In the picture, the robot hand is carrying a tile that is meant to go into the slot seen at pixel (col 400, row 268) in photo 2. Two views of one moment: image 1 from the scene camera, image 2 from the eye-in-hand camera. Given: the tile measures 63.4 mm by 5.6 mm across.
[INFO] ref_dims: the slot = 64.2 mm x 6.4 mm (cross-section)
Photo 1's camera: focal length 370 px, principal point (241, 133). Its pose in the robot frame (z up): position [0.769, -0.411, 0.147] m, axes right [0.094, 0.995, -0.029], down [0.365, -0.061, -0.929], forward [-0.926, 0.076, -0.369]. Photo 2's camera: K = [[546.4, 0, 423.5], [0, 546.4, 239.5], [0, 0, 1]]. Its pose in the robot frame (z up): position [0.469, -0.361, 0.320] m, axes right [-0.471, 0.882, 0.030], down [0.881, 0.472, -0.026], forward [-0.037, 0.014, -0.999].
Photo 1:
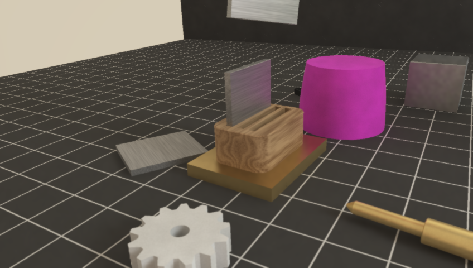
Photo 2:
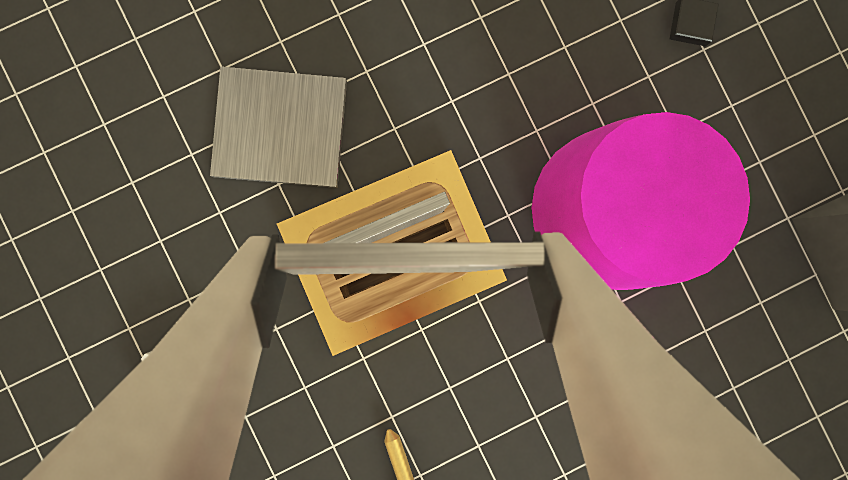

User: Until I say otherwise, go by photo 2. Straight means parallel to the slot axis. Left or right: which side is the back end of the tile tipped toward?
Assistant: Right
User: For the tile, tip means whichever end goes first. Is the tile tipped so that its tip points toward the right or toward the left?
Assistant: Its tip points toward the left.
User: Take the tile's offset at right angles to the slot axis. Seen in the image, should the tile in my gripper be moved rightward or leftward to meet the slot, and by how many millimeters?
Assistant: Rightward, 5 mm
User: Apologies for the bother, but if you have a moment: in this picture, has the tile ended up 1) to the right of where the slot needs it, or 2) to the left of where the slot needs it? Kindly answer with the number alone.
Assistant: 2
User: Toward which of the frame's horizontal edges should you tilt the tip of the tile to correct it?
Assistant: Toward the top edge
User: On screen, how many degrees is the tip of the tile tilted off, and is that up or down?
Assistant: 3.1°, down
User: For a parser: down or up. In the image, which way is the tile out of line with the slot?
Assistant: up
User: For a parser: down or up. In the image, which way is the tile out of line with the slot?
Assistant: up
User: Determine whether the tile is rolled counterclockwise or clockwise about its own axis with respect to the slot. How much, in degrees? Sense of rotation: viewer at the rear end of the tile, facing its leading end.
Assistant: 22.5 deg clockwise
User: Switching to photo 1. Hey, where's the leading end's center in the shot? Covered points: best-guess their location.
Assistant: (263, 21)
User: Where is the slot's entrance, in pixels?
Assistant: (271, 118)
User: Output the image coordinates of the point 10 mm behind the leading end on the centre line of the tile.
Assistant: (264, 7)
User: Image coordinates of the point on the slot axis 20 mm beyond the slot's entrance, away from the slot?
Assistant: (271, 95)
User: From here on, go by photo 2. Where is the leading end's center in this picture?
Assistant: (383, 265)
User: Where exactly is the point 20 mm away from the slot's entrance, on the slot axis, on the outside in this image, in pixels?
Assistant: (399, 269)
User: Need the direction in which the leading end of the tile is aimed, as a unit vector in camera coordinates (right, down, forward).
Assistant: [-0.18, 0.08, 0.98]
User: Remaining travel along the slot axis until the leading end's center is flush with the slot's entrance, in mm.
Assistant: 79 mm
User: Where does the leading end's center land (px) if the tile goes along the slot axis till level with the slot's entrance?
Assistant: (390, 262)
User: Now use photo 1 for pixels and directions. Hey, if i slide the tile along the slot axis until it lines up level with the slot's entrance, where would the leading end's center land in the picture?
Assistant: (264, 118)
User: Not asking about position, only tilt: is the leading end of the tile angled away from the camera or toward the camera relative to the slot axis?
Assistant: toward
